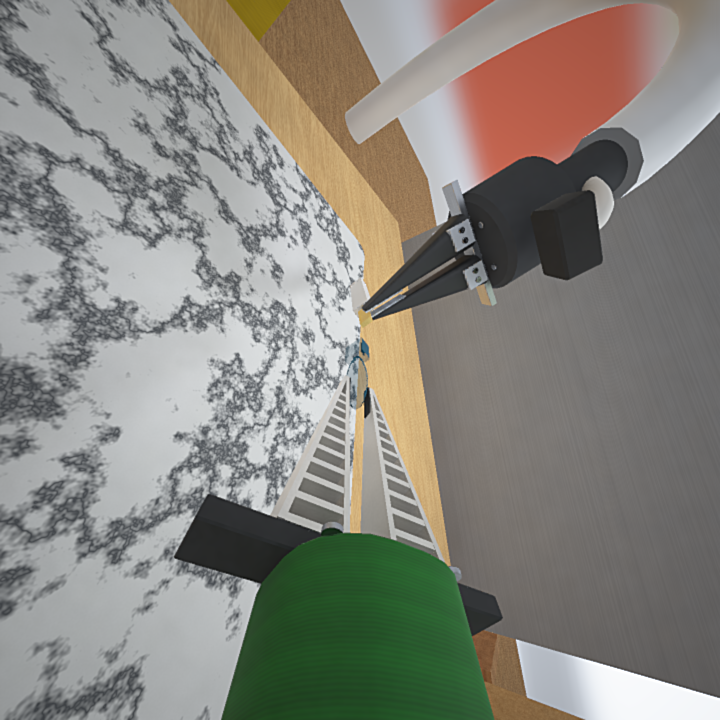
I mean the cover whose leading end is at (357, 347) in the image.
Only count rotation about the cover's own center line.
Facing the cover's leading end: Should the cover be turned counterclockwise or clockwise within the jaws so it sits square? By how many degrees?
22 degrees clockwise

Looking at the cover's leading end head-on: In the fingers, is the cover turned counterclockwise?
Yes

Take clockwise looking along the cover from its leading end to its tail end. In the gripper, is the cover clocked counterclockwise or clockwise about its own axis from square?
Counterclockwise

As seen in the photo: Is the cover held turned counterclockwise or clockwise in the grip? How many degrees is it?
22 degrees clockwise

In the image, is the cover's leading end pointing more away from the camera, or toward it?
Away
